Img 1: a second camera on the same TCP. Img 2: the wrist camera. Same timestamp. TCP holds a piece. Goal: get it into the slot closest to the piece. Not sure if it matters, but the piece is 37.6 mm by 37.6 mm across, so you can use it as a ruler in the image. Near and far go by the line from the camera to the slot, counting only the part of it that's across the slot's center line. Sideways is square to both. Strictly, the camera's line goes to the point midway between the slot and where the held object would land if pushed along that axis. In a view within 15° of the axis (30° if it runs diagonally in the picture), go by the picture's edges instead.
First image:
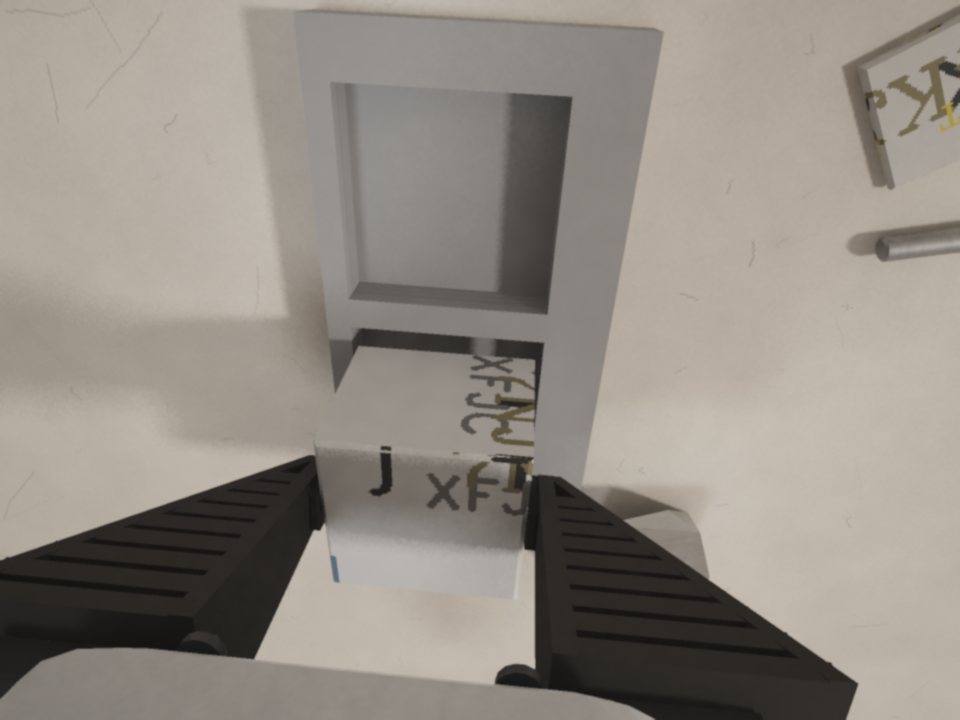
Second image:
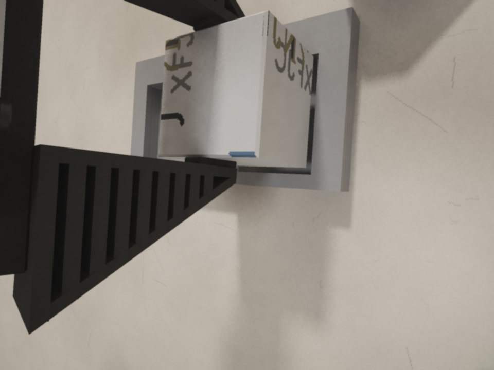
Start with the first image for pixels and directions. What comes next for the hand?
It's lined up and straight, so guide it straight in.
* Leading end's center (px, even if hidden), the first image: (445, 420)
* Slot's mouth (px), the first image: (445, 412)
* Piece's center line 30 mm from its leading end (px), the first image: (425, 519)
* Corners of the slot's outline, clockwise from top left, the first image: (350, 327), (544, 342), (527, 486), (362, 471)
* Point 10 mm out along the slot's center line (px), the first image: (439, 440)
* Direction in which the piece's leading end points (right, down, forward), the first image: [0.08, -0.54, 0.84]
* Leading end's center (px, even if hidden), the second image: (262, 116)
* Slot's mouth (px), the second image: (262, 117)
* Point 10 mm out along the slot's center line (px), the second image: (248, 112)
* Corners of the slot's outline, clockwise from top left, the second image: (222, 71), (318, 53), (310, 174), (216, 170)
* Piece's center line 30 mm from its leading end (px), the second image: (210, 93)
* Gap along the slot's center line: 1.6 mm
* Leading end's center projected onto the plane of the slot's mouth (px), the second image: (265, 117)
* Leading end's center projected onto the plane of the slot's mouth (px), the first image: (446, 416)
